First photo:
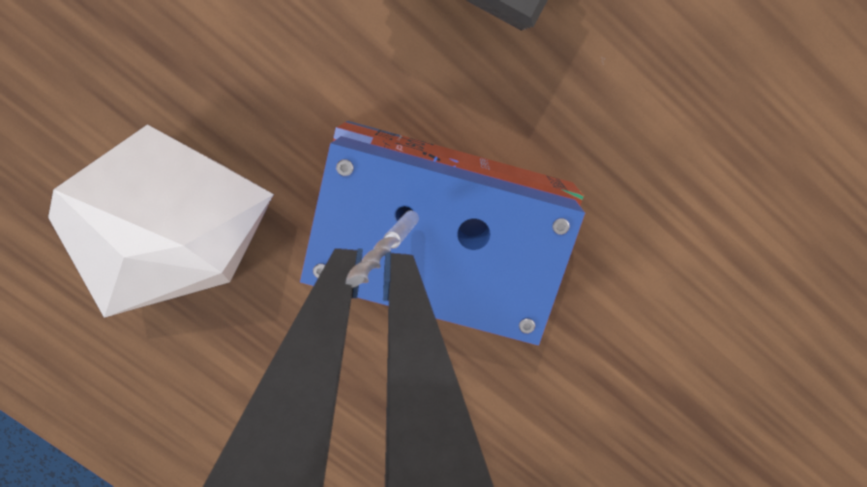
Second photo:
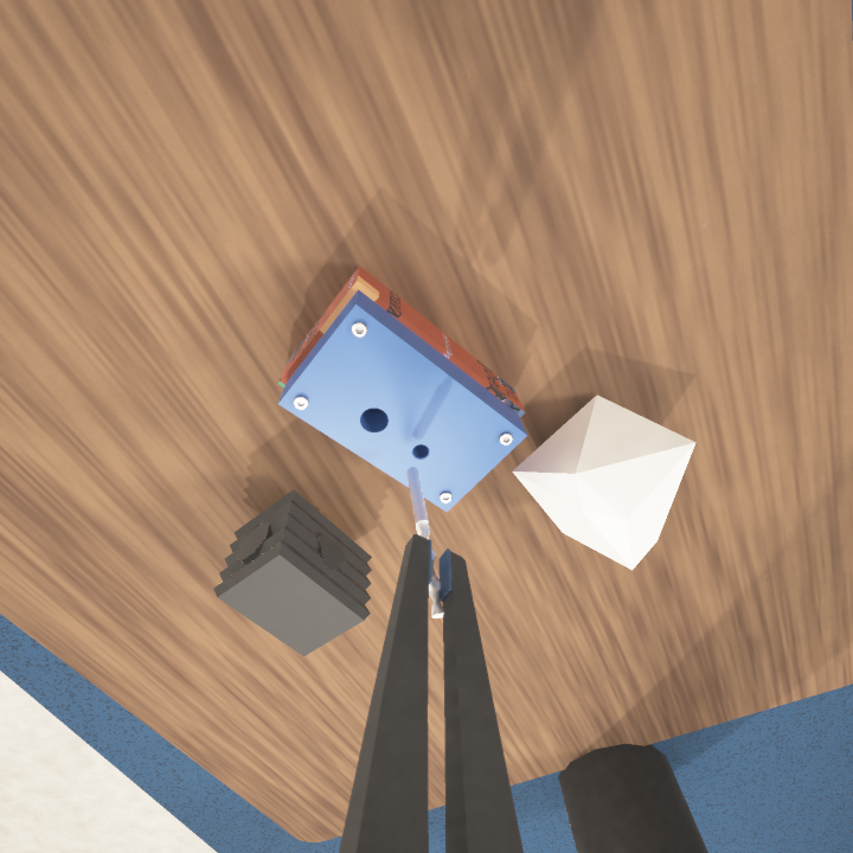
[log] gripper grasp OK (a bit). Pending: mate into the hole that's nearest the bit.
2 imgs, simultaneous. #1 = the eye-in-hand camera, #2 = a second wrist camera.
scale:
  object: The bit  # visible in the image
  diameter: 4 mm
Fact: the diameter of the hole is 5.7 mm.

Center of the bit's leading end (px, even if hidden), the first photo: (411, 217)
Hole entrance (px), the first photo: (404, 215)
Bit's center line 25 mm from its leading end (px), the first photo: (392, 239)
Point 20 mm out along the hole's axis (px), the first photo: (398, 234)
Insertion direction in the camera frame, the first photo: [0.04, -0.29, 0.96]
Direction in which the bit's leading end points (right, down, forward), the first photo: [0.15, -0.24, 0.96]
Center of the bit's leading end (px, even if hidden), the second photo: (412, 470)
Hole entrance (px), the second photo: (420, 452)
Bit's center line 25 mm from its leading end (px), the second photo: (422, 523)
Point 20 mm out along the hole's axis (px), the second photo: (424, 485)
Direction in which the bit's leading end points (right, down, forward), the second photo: [-0.14, -0.58, 0.80]
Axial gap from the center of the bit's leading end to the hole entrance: 10.5 mm
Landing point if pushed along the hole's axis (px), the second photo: (411, 454)
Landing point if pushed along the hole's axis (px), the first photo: (414, 208)

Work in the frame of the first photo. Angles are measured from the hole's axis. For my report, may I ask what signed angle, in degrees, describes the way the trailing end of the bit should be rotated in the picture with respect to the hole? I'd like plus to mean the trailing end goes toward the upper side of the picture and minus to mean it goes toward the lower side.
-3°

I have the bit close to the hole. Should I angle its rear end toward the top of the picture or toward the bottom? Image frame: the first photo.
Bottom

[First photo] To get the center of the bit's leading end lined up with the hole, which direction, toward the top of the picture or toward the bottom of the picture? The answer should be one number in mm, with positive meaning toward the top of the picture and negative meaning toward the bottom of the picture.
-2.1

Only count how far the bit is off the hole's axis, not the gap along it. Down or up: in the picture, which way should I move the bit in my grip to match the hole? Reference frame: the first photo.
down
